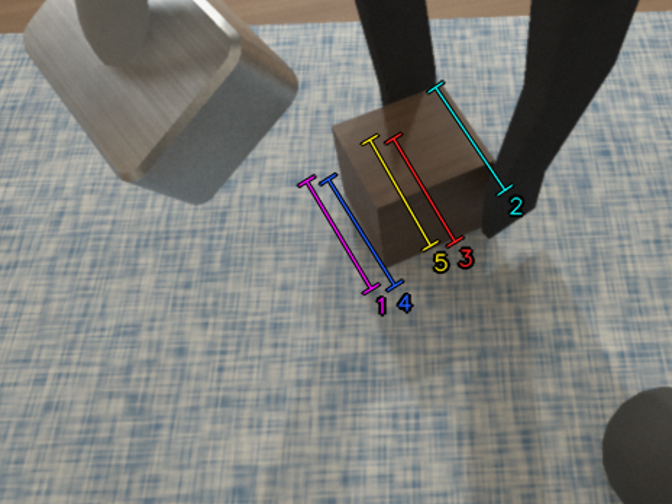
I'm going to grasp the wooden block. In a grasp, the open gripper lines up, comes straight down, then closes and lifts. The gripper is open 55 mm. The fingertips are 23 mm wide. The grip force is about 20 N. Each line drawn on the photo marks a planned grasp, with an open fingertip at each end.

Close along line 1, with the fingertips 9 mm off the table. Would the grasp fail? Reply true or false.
true
